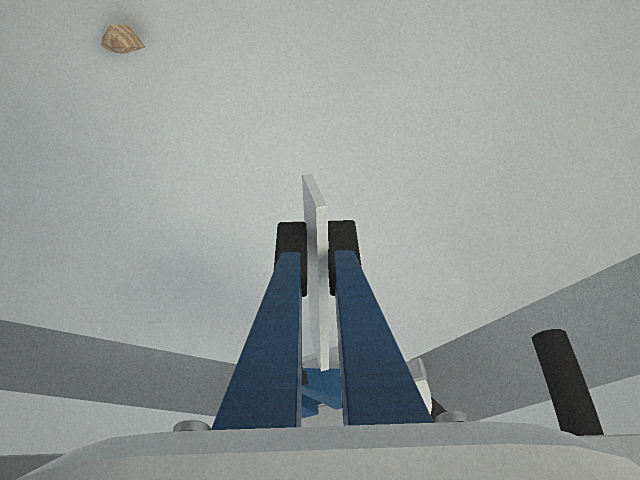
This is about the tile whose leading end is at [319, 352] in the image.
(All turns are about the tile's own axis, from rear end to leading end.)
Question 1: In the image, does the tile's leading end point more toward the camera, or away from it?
Away
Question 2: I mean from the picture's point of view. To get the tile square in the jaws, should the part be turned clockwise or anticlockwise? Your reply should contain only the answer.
Clockwise
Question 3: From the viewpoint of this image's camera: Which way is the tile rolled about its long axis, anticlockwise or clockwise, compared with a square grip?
Anticlockwise
